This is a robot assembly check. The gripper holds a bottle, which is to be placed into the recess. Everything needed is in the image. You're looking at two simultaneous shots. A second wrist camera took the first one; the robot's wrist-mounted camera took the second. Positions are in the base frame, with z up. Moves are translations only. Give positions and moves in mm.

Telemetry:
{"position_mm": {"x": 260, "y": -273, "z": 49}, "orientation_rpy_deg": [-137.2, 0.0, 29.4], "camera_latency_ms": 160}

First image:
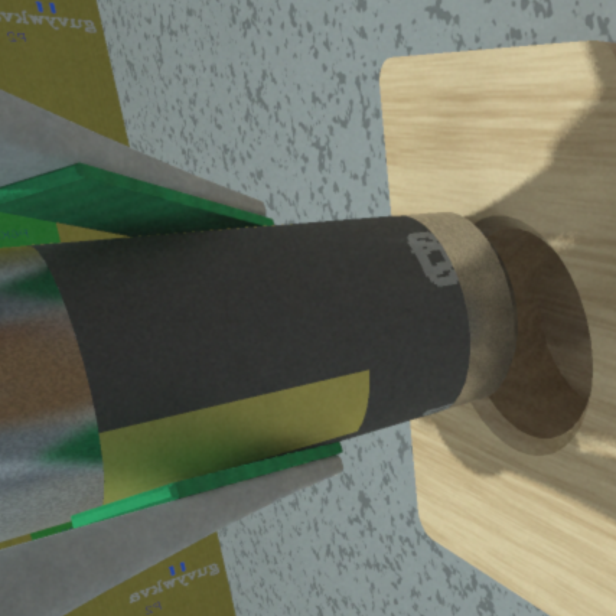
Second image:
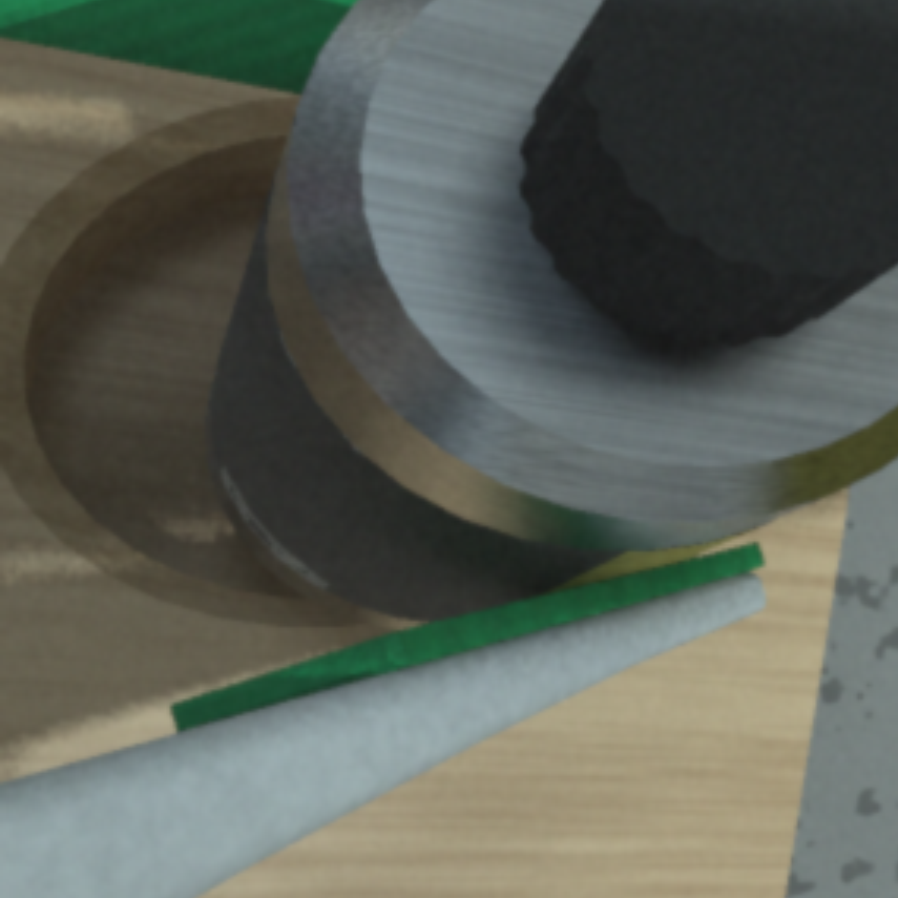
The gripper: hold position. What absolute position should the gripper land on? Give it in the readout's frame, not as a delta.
{"x": 260, "y": -273, "z": 49}
